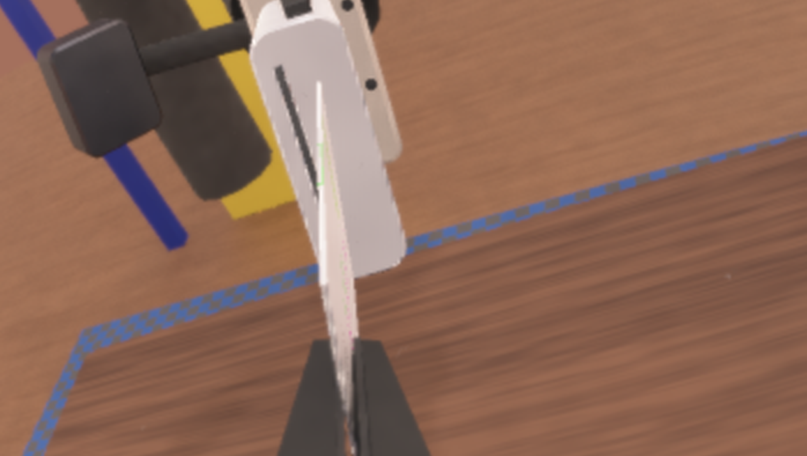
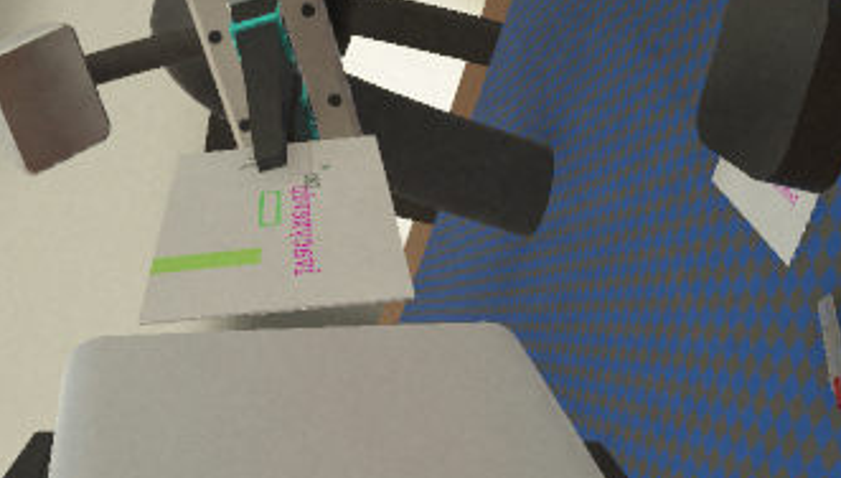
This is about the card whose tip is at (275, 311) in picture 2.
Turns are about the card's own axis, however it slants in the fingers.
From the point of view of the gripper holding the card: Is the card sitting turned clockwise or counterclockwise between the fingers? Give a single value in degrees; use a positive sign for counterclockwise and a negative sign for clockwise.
11

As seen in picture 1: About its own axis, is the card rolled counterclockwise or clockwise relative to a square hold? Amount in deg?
11° counterclockwise
